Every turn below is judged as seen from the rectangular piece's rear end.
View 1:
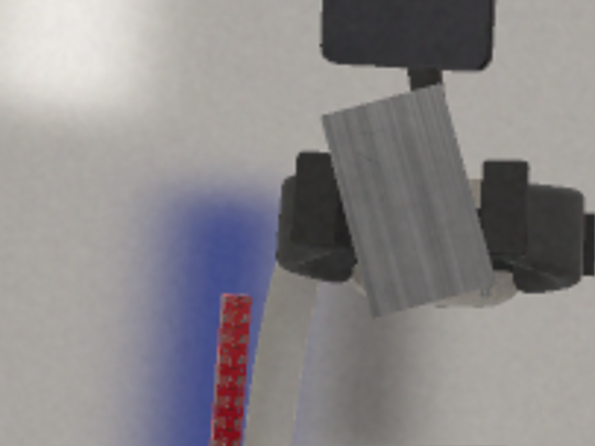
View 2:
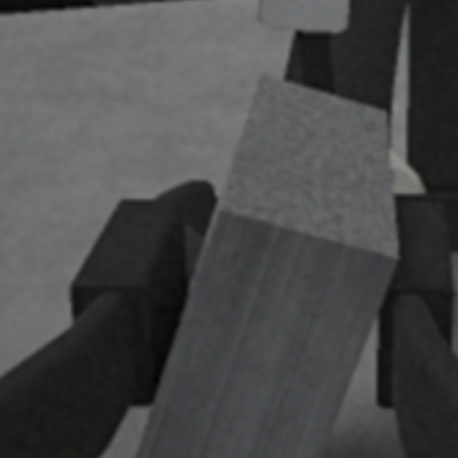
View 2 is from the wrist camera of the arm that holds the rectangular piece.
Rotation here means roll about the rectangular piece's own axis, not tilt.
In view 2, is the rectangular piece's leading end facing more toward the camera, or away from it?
Away
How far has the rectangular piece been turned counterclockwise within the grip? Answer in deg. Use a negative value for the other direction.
-18
